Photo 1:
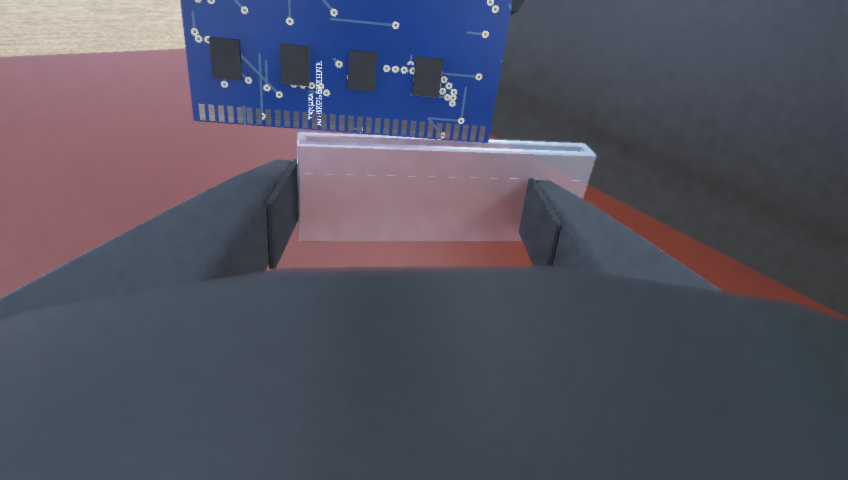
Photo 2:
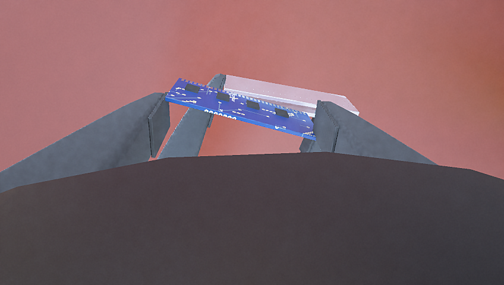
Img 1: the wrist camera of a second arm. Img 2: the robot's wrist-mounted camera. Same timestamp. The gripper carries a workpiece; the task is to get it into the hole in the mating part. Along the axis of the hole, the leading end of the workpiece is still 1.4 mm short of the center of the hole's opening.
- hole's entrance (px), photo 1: [452, 143]
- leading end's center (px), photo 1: [345, 131]
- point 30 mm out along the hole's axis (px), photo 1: [473, 7]
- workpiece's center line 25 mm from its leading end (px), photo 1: [349, 13]
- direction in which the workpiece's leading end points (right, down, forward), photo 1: [-0.10, 0.86, 0.49]
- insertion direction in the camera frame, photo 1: [-0.11, 0.83, 0.55]
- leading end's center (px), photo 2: [244, 97]
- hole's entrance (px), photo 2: [292, 107]
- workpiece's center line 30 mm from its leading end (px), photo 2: [246, 117]
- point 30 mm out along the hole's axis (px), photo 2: [302, 132]
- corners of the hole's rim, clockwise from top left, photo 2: [227, 92], [354, 115], [352, 120], [226, 98]
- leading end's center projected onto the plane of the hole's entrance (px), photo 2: [244, 96]
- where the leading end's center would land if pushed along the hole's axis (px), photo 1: [345, 137]

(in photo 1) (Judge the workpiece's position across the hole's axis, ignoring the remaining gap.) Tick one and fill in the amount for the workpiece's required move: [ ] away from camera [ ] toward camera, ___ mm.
Away from camera, 3.0 mm

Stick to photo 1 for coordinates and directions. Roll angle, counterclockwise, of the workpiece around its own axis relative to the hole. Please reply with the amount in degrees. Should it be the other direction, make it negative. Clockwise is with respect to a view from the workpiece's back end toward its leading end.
-6

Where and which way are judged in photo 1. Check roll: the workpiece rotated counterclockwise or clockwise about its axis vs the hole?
clockwise

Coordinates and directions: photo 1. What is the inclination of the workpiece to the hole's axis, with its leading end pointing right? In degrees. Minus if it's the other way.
0

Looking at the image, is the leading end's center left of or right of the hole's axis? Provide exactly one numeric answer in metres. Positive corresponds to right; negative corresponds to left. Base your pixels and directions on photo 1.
-0.0248

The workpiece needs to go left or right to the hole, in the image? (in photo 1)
Right

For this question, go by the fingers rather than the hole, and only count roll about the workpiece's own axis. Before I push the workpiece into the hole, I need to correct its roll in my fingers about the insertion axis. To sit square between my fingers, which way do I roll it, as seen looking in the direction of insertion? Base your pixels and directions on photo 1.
Counterclockwise

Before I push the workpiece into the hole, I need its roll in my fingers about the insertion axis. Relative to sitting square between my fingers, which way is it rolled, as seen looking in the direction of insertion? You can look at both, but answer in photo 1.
Clockwise

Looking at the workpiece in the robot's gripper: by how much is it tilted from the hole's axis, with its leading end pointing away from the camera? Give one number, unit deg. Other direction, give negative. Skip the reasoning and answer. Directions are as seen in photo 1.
-4

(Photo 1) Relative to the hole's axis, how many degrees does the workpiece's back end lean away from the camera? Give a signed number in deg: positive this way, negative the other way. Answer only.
4
